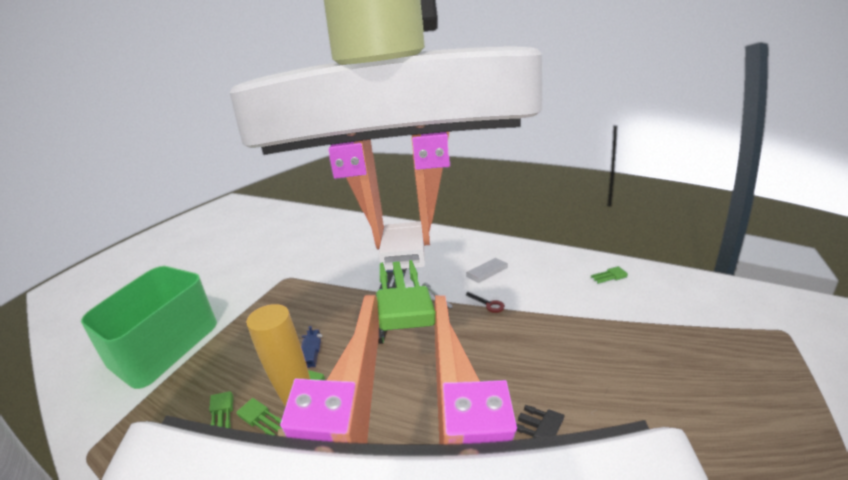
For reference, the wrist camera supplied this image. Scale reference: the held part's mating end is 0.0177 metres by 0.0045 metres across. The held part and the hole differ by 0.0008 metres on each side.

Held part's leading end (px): (396, 265)
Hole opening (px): (401, 259)
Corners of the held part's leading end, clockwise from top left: (379, 262), (412, 259), (412, 268), (380, 270)
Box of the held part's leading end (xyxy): [379, 259, 412, 270]
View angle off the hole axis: 31 degrees
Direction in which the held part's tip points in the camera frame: [-0.16, -0.38, 0.91]
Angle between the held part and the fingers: 10 degrees
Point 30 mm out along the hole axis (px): (399, 291)
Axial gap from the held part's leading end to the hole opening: 19.9 mm
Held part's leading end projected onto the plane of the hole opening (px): (398, 246)

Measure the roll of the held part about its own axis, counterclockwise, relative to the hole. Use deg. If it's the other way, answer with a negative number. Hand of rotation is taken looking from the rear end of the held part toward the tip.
-5

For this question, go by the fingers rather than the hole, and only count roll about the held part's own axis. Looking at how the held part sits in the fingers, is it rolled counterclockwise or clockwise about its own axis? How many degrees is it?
0 degrees

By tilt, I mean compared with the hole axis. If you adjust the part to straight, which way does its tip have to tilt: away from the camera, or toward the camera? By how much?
Toward the camera, 5 degrees

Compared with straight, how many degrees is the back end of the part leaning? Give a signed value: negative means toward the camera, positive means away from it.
-5°

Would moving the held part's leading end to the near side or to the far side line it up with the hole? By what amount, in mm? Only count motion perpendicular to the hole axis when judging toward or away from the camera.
Far side, 8.4 mm

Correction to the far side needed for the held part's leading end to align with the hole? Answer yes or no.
Yes

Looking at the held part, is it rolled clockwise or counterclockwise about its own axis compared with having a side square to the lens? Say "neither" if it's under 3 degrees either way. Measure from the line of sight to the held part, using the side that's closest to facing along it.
Clockwise

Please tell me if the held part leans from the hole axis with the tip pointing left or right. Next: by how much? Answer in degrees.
Left, 8 degrees

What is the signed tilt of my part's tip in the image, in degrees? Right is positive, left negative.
-8°
